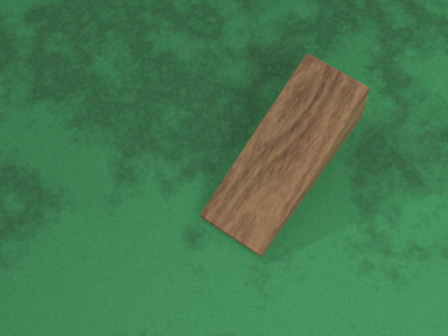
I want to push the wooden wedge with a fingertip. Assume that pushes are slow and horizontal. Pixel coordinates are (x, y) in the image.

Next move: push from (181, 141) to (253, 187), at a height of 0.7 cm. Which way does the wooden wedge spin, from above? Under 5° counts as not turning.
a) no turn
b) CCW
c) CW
b
